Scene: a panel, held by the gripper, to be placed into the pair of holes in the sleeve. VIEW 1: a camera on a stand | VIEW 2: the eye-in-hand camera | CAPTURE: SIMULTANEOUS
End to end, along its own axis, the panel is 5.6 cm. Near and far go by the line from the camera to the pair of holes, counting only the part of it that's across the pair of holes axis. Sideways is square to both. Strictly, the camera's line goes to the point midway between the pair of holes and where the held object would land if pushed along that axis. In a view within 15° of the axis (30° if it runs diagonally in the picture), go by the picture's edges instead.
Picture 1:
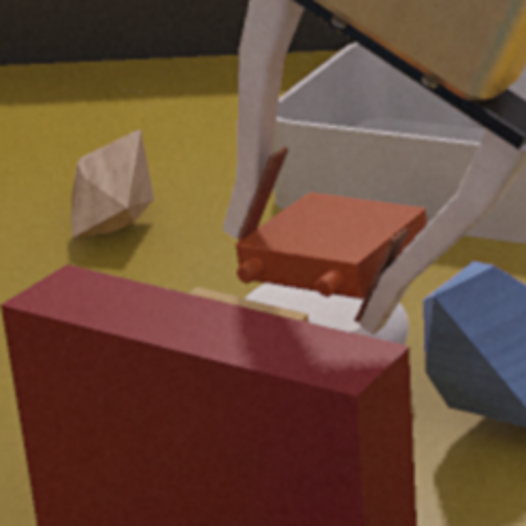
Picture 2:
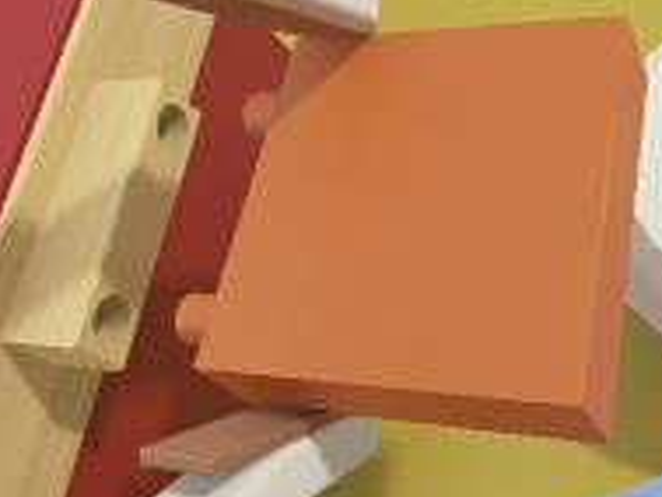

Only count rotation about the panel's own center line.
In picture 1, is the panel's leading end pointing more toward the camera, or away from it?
Toward
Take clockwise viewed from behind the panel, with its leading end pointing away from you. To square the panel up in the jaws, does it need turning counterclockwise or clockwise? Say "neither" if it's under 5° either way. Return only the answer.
Counterclockwise
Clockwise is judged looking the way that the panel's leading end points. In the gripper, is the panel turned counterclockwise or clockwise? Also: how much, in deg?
Clockwise, 29°
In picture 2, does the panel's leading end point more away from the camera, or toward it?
Away
